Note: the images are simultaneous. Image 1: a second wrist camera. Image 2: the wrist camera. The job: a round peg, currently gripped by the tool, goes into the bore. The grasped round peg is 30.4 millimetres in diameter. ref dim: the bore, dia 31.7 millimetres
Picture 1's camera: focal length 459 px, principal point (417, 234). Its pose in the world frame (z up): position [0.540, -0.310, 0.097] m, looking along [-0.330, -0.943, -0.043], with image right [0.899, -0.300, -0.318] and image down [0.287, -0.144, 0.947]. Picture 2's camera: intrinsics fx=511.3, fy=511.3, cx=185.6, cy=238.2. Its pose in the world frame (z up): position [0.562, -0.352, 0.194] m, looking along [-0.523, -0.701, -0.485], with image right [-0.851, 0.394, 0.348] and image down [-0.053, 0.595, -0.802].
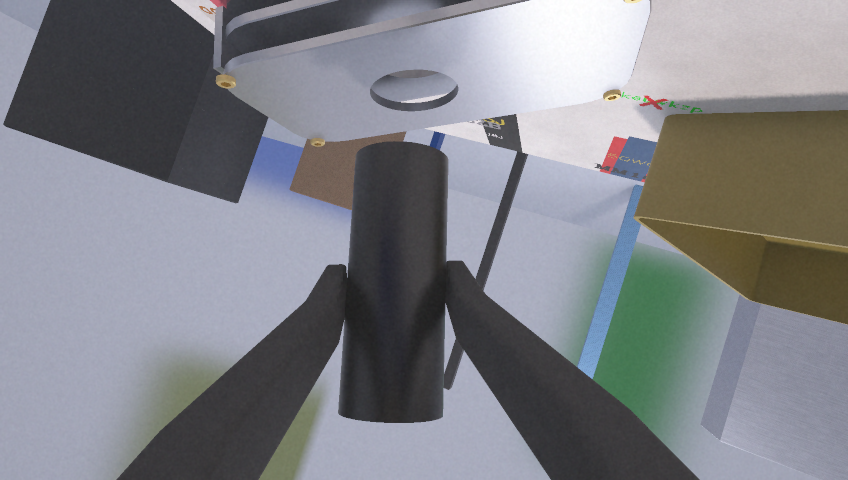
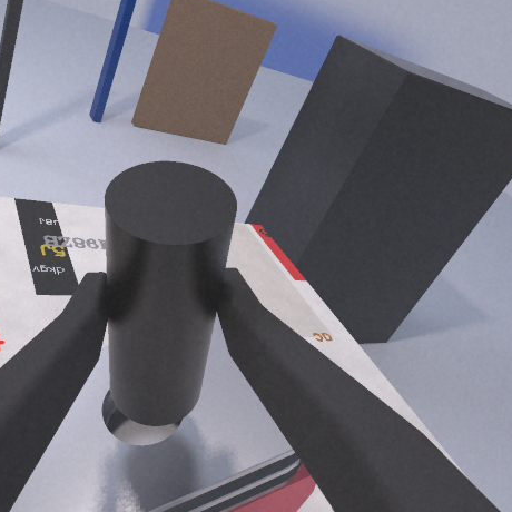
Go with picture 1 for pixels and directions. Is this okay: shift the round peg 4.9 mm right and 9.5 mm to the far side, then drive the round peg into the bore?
Not yet. Tilt the round peg's back end 4.1 degrees right and 3.2 degrees to the far side, pivoting on its tip. Then make that move, and slide it straight in.
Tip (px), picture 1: (402, 160)
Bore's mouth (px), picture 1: (414, 92)
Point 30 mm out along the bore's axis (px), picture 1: (417, 173)
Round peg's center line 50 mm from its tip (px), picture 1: (395, 315)
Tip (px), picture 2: (155, 382)
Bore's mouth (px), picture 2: (143, 406)
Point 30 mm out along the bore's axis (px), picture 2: (139, 357)
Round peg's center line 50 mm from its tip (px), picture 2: (164, 281)
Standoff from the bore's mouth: 28.4 mm
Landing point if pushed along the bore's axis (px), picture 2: (158, 427)
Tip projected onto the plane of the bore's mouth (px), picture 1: (399, 79)
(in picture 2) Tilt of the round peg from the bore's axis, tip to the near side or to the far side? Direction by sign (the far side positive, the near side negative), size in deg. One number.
3.2
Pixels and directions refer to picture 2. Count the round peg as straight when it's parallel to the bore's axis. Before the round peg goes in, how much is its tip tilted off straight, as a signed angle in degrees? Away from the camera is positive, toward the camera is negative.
+3.2°
